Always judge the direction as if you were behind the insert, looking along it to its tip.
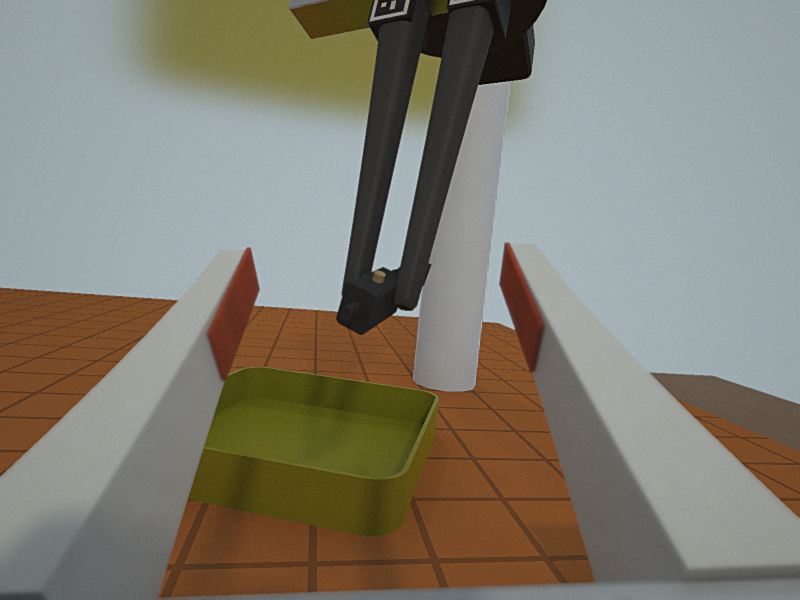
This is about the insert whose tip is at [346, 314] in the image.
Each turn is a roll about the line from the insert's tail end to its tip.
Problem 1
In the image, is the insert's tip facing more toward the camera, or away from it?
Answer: toward

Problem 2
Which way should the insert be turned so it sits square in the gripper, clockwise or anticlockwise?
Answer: clockwise

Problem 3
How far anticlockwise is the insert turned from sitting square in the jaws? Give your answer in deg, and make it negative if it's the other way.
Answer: +23
